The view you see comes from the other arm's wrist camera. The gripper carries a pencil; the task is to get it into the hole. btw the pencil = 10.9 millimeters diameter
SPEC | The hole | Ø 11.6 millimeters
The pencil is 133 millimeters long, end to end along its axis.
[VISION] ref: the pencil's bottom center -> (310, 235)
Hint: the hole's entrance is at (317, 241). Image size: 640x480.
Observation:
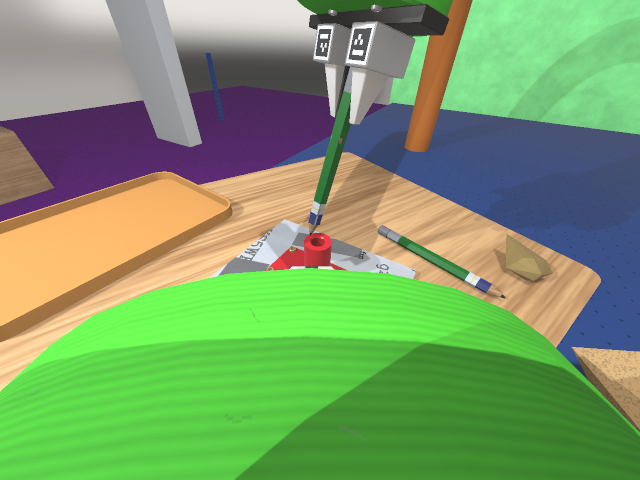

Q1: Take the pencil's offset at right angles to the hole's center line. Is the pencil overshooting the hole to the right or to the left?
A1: left
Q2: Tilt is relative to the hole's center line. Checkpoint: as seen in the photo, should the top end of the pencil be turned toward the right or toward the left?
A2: left
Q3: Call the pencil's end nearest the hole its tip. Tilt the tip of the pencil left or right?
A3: Right
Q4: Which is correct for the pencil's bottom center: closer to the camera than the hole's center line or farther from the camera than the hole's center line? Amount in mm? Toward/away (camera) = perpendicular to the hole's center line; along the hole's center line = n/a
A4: farther, 6.5 mm
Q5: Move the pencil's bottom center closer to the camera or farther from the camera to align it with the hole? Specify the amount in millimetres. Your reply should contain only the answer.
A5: closer, 6.5 mm
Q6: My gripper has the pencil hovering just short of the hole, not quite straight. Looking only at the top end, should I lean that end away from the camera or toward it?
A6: Toward the camera.
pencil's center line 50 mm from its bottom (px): (326, 179)
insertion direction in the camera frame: [-0.03, 0.78, 0.62]
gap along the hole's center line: 1.3 mm
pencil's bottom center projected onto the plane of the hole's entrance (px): (310, 236)
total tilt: 13.7 deg
